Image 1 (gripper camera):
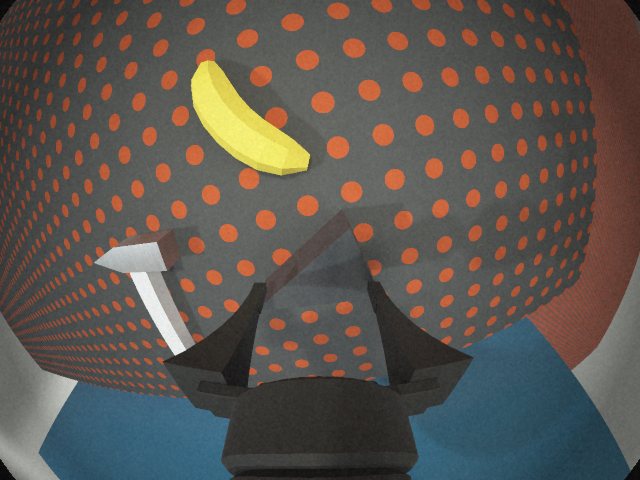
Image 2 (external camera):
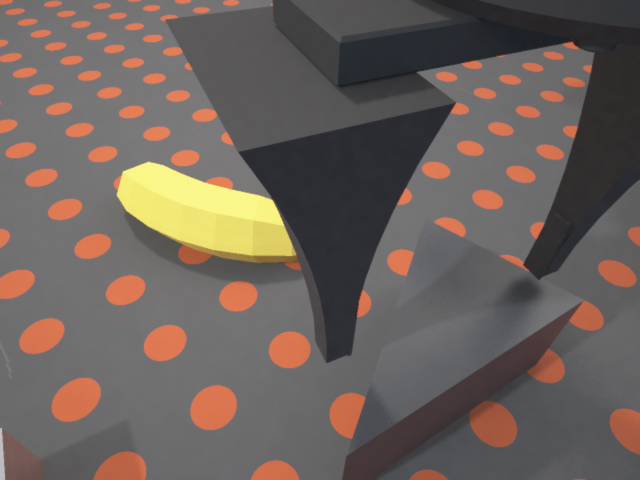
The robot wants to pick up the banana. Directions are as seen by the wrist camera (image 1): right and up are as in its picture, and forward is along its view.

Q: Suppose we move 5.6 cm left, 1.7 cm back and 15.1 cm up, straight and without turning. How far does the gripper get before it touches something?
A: About 1.5 cm

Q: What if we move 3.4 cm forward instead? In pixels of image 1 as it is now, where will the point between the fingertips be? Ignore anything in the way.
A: (317, 278)

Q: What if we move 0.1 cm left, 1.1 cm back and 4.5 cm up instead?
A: (315, 216)

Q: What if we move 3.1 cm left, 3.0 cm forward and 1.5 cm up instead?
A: (277, 260)

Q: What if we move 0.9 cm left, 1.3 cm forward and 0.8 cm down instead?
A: (304, 294)

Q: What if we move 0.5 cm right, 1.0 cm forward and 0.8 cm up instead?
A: (324, 273)

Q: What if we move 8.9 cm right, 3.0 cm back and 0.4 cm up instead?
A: (464, 283)
